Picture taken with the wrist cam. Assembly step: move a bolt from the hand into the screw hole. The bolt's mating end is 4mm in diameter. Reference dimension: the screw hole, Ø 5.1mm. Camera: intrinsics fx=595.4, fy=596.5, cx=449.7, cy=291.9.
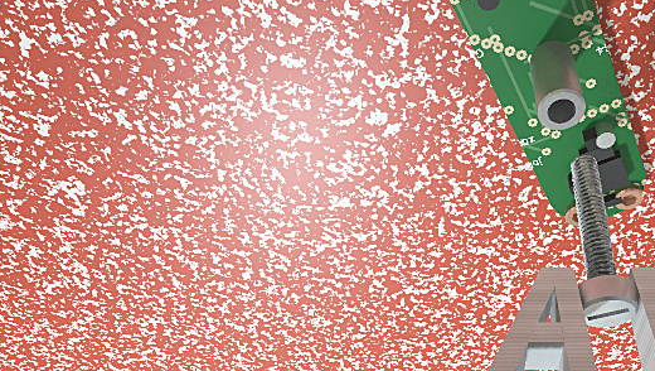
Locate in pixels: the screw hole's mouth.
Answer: x=561, y=111
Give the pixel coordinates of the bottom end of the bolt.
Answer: x=583, y=164
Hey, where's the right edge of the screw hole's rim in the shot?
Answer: x=575, y=107
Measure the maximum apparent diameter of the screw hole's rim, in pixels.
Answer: 29 px
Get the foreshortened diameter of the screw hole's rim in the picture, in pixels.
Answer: 24 px
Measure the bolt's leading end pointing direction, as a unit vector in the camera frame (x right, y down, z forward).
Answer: [0.00, -0.84, 0.54]
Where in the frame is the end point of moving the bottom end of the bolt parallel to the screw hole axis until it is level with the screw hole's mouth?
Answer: x=566, y=87
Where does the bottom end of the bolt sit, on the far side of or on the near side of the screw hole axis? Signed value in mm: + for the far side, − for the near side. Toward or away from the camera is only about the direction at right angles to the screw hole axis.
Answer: -4.5
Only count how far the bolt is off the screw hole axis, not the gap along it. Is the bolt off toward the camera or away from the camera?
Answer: toward the camera
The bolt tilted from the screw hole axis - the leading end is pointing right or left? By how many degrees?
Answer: right, 2°
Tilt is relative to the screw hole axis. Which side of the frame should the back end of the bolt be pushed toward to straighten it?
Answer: Right
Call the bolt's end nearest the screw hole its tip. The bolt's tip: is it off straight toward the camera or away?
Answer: Toward, by 6°.
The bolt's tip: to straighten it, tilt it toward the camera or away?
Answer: Away, by 6°.
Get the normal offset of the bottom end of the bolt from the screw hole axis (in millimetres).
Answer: 4.8 mm
